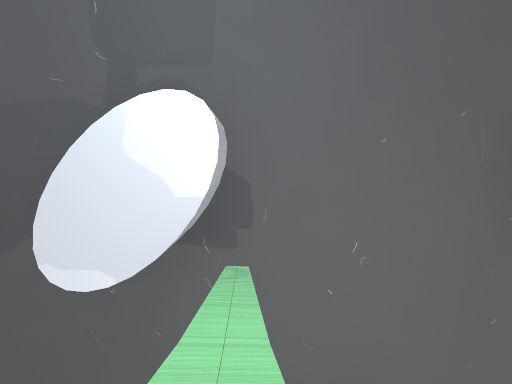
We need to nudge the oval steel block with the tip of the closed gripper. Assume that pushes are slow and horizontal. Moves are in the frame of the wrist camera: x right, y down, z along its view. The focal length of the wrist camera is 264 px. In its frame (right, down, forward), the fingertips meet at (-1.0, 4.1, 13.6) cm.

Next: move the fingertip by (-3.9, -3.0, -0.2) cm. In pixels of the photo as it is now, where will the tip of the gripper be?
(159, 212)

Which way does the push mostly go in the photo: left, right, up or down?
left

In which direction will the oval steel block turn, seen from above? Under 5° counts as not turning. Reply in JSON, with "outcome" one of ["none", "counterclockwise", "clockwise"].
{"outcome": "none"}

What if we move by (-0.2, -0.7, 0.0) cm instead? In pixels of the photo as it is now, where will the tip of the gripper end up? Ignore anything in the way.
(233, 258)

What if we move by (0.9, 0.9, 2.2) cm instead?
(254, 275)

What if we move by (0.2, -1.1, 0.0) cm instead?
(240, 249)
